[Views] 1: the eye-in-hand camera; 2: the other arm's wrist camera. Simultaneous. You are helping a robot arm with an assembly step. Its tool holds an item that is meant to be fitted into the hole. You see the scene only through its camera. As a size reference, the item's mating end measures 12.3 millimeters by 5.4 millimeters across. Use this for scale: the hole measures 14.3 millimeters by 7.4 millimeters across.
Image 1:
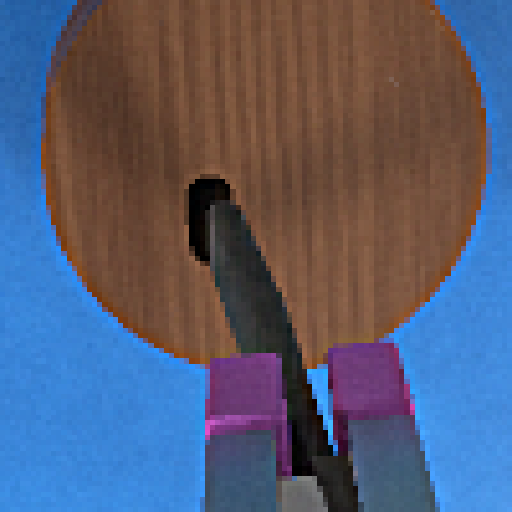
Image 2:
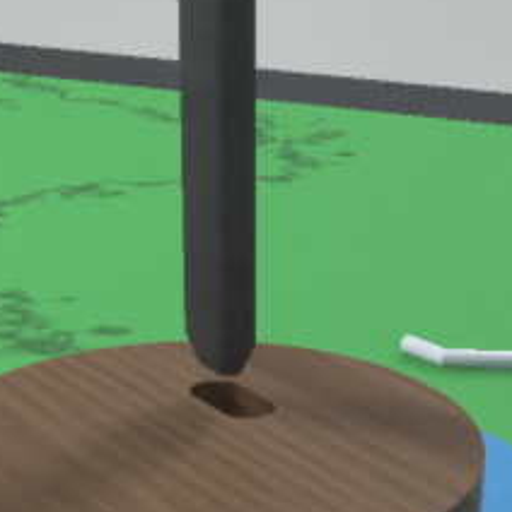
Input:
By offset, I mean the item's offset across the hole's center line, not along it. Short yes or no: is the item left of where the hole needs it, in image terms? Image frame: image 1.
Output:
No
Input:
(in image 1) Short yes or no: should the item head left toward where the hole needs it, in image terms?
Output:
Yes
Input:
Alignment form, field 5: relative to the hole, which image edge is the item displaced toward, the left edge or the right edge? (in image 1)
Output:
Right edge
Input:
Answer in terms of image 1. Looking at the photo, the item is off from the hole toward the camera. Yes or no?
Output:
No
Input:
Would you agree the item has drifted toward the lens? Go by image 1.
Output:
No
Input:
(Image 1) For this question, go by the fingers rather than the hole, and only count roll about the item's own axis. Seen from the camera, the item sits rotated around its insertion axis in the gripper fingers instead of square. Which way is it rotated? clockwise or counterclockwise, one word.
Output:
clockwise
